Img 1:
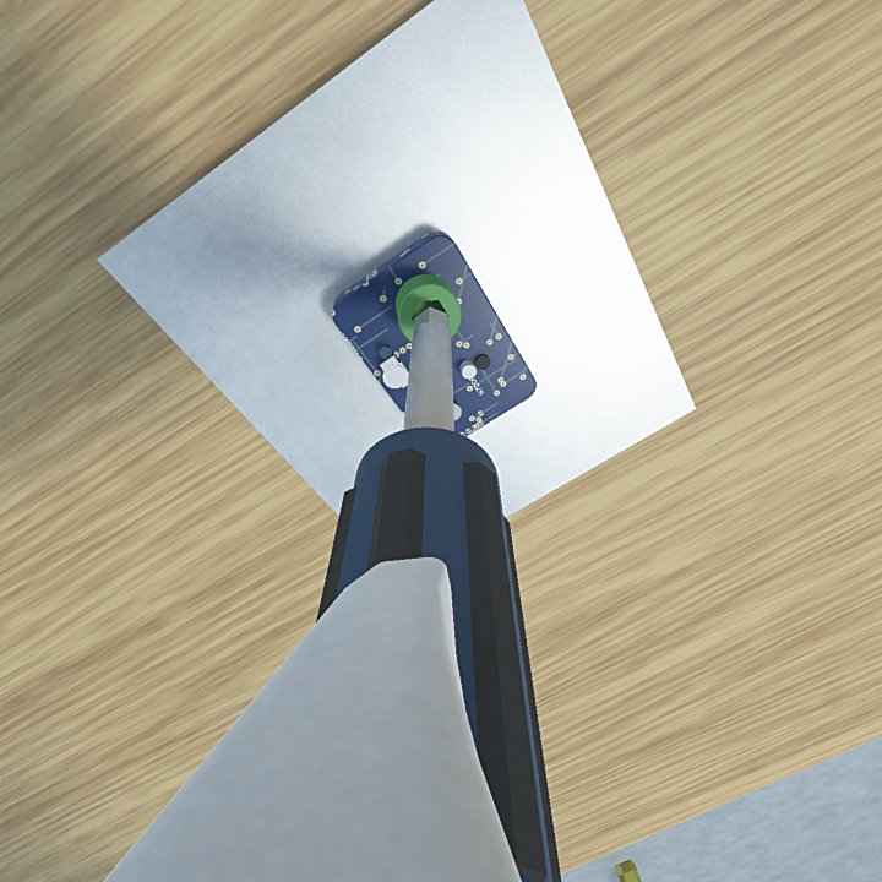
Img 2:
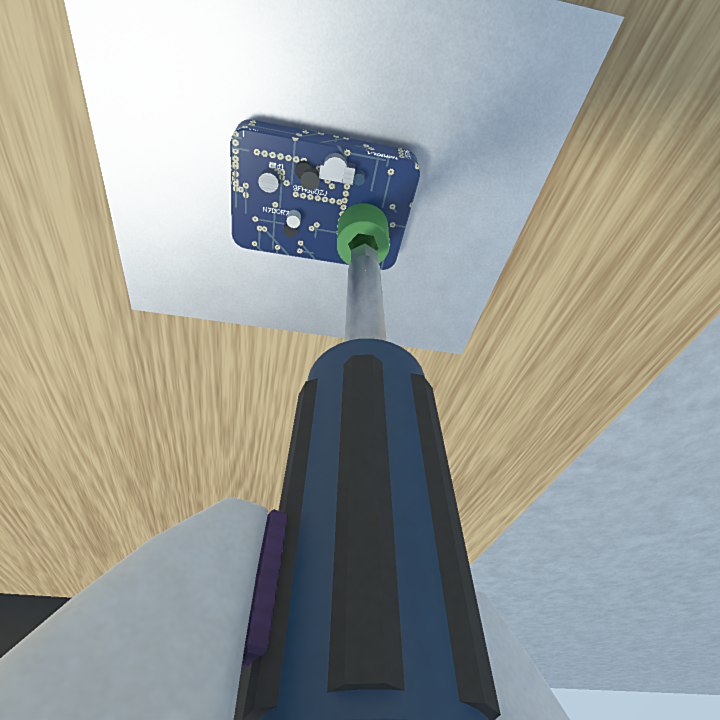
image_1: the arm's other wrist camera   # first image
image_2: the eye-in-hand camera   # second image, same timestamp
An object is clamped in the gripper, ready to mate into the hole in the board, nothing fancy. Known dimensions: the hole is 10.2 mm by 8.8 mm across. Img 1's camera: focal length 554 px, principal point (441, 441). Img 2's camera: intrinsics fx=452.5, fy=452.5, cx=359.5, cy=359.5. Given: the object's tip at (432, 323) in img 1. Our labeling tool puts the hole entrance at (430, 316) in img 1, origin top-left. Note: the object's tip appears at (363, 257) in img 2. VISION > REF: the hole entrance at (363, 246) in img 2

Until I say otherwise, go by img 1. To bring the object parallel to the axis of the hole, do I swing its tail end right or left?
Right

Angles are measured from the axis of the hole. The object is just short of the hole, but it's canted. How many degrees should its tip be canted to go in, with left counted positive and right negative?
+9°

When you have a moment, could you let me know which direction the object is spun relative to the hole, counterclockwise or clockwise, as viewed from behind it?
Clockwise

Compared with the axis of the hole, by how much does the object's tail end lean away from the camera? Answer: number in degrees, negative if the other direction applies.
4

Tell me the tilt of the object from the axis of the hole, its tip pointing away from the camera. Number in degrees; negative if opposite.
-4
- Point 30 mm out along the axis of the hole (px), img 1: (444, 354)
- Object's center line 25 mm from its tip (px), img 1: (430, 368)
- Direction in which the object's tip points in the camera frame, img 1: [0.00, -0.58, 0.82]
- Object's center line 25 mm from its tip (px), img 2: (364, 293)
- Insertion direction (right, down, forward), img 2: [0.00, -0.71, 0.71]
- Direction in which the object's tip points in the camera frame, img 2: [0.00, -0.58, 0.82]
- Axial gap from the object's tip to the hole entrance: 6.5 mm
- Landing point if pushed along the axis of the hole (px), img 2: (363, 246)
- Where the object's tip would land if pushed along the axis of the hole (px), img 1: (429, 316)
